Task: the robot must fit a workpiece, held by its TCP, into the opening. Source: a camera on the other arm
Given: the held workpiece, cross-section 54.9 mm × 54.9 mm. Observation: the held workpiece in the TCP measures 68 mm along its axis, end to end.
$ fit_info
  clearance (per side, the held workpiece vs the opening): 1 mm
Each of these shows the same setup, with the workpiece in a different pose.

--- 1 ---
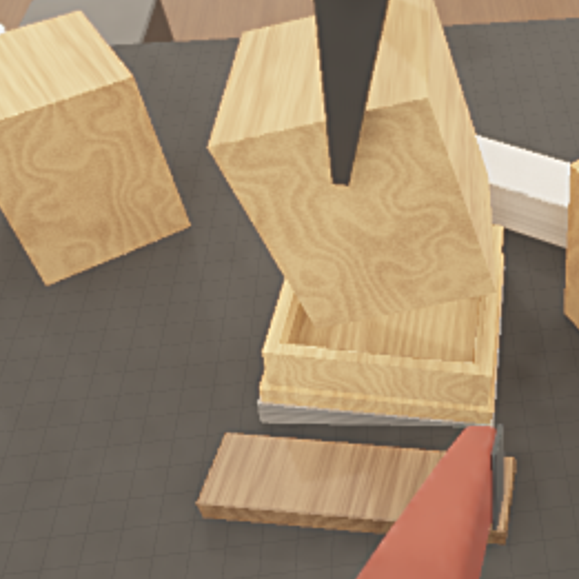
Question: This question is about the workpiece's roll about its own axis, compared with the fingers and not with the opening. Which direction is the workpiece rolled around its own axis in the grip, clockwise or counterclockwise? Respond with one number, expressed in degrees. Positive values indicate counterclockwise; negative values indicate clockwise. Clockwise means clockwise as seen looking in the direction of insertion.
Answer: 1

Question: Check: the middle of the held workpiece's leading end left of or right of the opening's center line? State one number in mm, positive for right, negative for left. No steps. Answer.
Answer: 3.9

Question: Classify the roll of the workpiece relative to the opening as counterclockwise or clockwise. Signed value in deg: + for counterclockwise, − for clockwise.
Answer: 6

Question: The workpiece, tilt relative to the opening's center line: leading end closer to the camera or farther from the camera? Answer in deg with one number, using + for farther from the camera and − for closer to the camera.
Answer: -2
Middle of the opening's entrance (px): (394, 283)

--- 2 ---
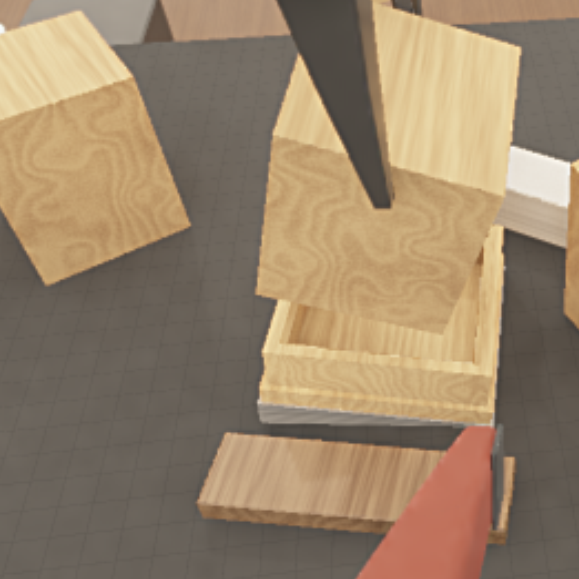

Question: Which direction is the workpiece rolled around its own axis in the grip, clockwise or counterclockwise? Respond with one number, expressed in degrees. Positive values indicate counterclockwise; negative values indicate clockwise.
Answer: 1

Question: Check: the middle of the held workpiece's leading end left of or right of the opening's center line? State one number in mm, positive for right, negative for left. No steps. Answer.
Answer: -8.8

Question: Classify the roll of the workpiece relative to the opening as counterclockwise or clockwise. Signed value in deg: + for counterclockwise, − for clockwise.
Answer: 0

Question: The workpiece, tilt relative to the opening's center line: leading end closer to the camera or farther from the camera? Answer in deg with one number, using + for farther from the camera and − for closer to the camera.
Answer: 10
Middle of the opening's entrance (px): (394, 283)

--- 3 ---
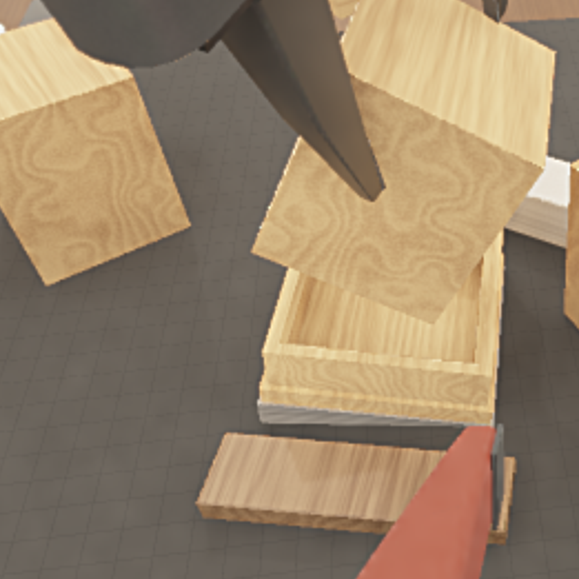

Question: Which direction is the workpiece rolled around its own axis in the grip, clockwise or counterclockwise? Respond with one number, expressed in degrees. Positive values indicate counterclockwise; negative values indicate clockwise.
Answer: 14

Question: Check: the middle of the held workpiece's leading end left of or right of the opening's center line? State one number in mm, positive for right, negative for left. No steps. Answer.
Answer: -9.6

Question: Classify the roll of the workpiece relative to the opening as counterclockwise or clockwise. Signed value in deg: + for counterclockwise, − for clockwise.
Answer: -2

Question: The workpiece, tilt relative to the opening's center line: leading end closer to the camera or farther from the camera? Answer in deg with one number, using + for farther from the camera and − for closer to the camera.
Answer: 3
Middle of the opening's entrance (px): (394, 283)

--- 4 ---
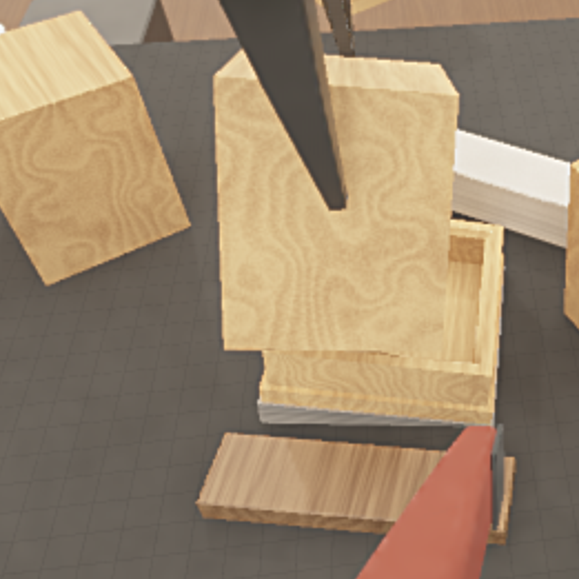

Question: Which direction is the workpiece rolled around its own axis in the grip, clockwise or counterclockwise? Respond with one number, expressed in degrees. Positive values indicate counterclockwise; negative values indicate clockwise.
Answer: 1

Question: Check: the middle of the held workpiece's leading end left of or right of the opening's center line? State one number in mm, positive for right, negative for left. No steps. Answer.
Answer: -16.8

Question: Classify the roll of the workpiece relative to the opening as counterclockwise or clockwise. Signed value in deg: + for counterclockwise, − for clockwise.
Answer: 9

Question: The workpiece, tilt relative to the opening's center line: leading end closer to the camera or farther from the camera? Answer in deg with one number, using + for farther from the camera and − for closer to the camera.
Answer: -25
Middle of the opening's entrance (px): (394, 283)

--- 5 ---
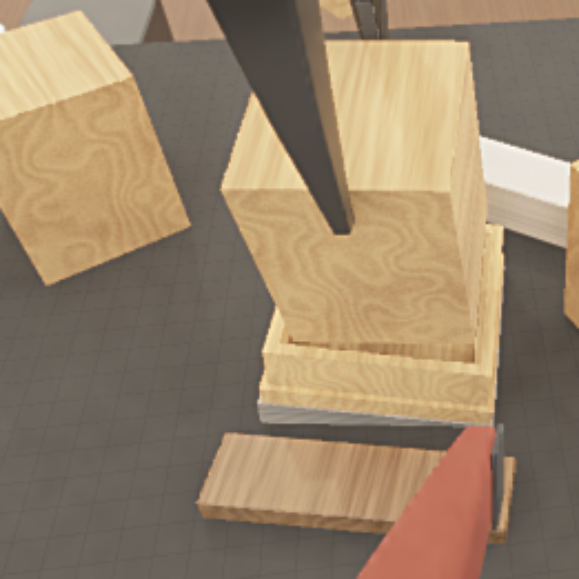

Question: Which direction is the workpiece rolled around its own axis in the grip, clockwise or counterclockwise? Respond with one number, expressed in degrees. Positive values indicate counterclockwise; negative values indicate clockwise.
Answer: -1

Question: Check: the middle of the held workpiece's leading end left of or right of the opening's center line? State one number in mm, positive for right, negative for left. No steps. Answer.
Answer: 0.4

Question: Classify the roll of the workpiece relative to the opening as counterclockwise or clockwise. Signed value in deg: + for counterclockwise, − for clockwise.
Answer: 0

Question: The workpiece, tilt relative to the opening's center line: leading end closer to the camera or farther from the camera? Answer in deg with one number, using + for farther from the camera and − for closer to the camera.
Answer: 7
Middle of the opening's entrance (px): (394, 283)

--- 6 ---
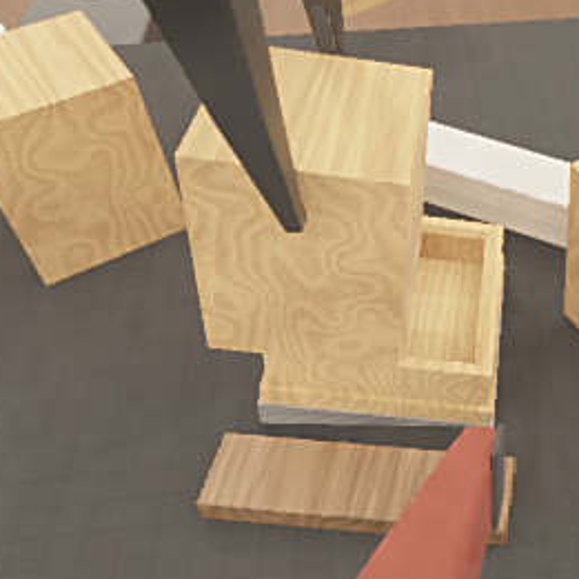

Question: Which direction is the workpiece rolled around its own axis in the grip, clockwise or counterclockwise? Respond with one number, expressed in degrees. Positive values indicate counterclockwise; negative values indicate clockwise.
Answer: 0

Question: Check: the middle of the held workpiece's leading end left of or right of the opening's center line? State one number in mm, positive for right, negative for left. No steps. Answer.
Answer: -22.4

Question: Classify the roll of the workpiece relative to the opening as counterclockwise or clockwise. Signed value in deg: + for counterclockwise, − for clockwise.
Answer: 0

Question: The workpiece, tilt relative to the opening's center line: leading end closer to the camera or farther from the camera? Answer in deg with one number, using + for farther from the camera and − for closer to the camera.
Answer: -2
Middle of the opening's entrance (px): (394, 283)

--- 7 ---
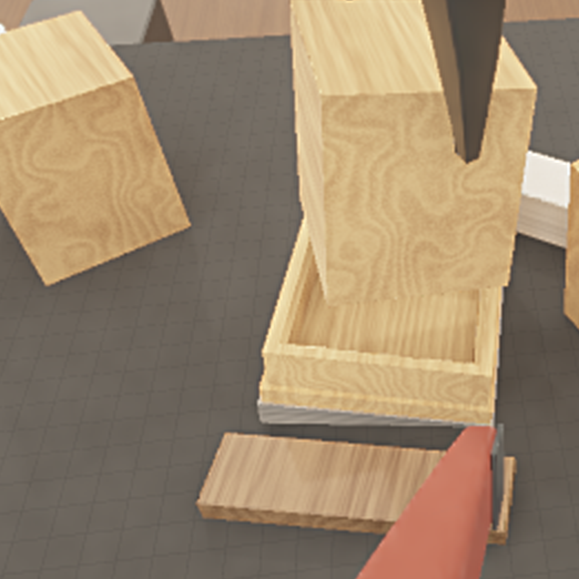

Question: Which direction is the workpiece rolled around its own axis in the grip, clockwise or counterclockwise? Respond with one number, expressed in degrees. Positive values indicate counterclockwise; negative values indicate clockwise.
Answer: -16

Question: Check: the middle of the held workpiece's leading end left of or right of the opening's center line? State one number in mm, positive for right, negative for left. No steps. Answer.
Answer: 1.5

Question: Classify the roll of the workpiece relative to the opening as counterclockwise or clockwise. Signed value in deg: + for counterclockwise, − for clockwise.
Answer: 20

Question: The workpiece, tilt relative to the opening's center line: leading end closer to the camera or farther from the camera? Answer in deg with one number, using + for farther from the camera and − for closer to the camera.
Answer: -6
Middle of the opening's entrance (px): (394, 283)

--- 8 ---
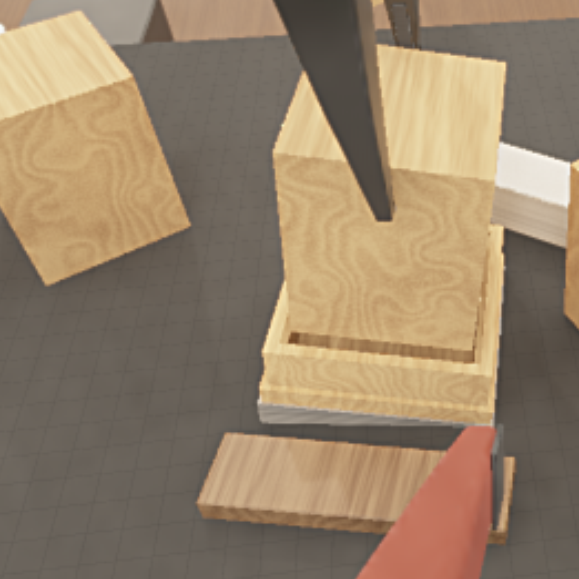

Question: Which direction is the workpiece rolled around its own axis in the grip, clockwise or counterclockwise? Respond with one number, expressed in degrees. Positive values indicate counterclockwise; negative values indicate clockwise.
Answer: 0

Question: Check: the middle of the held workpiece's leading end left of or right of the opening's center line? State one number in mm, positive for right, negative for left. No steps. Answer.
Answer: 0.0

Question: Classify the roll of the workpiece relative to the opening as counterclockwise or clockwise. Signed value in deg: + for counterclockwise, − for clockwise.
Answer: 0

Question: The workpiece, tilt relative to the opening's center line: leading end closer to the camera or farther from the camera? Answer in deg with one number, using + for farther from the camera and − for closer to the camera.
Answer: 0
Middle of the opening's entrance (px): (394, 283)
